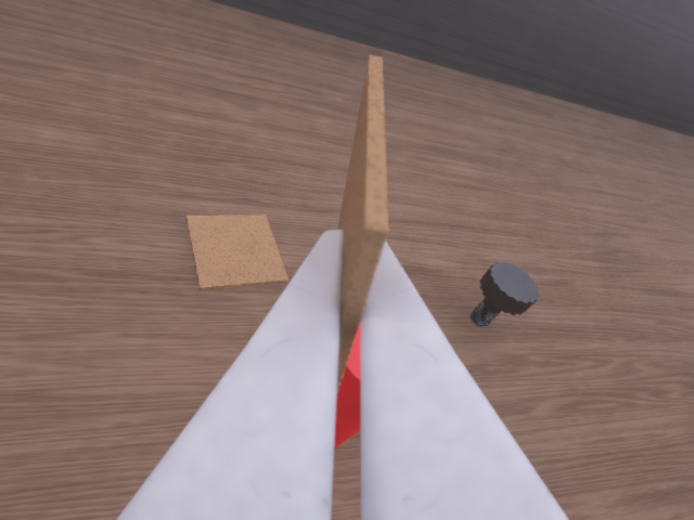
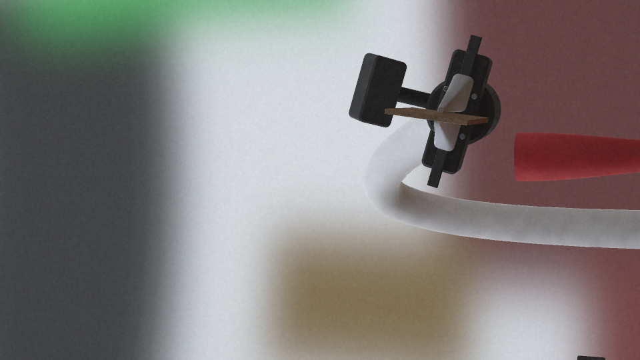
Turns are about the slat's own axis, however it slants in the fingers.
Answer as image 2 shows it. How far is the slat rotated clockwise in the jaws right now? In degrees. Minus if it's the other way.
-8
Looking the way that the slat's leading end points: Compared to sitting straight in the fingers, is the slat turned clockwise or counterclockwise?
Clockwise
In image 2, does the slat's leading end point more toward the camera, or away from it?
Toward
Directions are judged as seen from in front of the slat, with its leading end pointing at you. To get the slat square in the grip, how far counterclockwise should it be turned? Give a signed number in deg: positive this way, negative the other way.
-8
